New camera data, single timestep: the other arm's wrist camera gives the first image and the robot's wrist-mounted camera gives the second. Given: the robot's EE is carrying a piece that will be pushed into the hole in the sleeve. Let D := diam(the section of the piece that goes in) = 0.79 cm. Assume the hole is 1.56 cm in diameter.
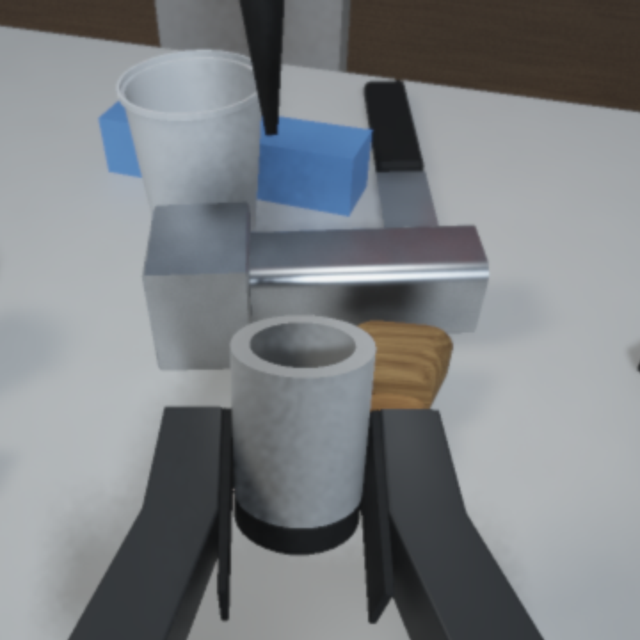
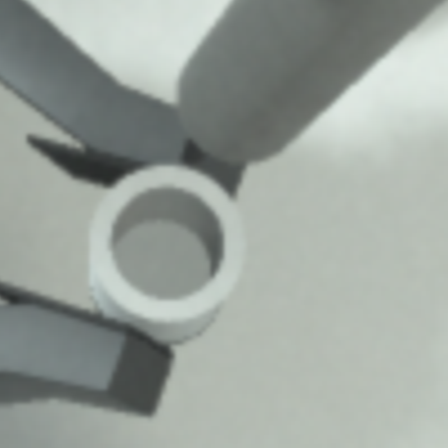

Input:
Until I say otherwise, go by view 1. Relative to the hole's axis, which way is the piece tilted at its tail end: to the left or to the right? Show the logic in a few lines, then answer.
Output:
Tip at (271, 135)
10 mm back along its center line: (265, 45)
If it were straight, that would be at (272, 44)
The difference has a component of 7.6 px to the left
At about 8.48 px/mm, that's 7.6 / 8.48 = 0.9 mm
Its tail end leans asin(0.9 / 10) = 5° that way, so its tip points to the right
=> left
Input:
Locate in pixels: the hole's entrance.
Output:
(302, 343)
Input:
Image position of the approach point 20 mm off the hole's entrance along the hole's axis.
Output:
(307, 205)
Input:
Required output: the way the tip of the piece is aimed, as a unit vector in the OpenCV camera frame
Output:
[0.09, 0.91, 0.40]
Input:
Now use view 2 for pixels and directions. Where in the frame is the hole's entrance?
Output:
(167, 243)
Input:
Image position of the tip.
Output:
(186, 160)
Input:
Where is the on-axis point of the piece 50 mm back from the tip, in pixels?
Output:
(305, 27)
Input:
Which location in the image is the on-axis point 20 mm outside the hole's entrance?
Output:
(175, 215)
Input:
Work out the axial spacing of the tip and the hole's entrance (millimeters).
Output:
28.9 mm
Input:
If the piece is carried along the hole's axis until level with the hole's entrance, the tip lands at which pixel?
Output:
(173, 208)
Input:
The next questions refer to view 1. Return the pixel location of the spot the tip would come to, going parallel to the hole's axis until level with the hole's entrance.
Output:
(269, 346)
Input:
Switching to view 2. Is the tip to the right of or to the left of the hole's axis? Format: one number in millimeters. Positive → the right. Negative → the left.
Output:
0.6
